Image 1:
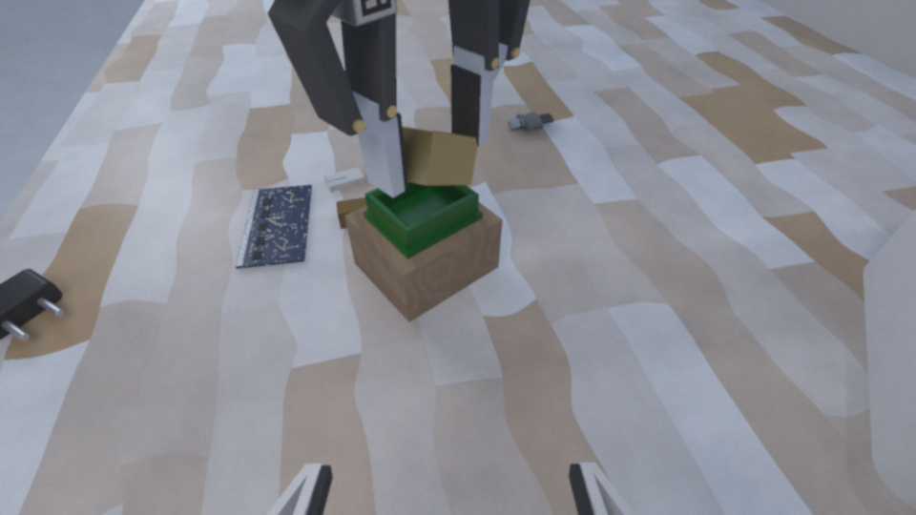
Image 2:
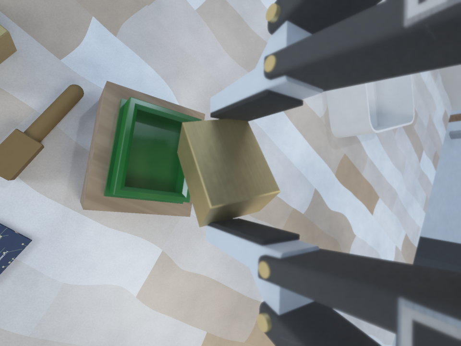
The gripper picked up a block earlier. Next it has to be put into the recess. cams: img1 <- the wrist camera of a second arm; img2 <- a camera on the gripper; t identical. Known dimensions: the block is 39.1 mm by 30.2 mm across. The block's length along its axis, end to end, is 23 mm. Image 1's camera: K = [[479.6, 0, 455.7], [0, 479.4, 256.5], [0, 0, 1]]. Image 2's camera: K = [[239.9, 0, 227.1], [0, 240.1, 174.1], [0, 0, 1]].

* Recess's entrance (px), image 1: [421, 193]
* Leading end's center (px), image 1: [424, 180]
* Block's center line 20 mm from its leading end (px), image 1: [430, 137]
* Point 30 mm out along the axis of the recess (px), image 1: [418, 146]
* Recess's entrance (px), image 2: [162, 153]
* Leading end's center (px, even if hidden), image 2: [217, 181]
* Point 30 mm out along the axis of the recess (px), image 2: [184, 148]
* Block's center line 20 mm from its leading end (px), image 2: [228, 160]
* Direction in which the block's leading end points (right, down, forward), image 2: [-0.27, 0.48, 0.84]
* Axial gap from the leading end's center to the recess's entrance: 26.5 mm
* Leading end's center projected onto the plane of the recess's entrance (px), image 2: [193, 180]
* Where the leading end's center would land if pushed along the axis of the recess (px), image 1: [427, 221]

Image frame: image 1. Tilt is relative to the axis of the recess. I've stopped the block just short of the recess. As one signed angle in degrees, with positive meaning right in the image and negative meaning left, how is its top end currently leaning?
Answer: 11°

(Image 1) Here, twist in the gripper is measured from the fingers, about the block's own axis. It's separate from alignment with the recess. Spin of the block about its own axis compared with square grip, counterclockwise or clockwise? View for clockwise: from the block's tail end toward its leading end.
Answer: Counterclockwise

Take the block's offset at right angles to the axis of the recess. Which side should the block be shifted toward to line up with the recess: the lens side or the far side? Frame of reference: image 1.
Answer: the far side

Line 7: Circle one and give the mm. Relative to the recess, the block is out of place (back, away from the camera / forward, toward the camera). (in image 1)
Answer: Forward, toward the camera, 23.8 mm

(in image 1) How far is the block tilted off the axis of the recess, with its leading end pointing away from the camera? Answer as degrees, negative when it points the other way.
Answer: -31

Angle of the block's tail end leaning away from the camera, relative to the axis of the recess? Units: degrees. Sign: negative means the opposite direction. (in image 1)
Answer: 31

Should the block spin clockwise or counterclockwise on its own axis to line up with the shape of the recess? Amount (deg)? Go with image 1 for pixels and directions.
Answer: Clockwise, 16°

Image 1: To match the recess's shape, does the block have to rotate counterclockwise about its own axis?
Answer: No

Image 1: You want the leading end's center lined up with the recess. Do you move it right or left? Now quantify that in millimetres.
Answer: Left, 1.9 mm

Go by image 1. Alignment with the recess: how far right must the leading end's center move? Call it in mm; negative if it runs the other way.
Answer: -1.9
